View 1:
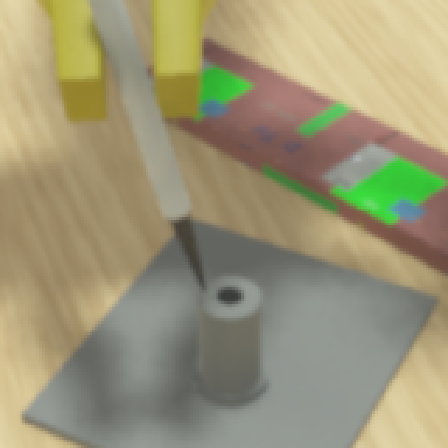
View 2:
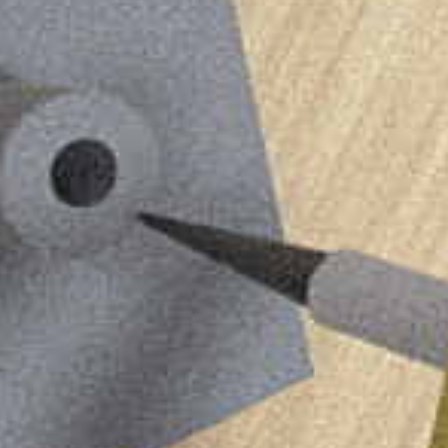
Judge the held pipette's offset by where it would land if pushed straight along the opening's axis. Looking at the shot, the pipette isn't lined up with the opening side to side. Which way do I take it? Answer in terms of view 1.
Right
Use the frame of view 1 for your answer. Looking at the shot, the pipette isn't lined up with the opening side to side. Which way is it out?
Left
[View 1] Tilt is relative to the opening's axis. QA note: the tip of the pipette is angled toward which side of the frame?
Right
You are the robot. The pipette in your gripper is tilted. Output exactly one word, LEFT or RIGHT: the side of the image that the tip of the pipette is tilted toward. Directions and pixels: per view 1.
RIGHT
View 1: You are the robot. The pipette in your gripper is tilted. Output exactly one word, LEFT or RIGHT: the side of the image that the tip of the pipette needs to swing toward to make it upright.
LEFT
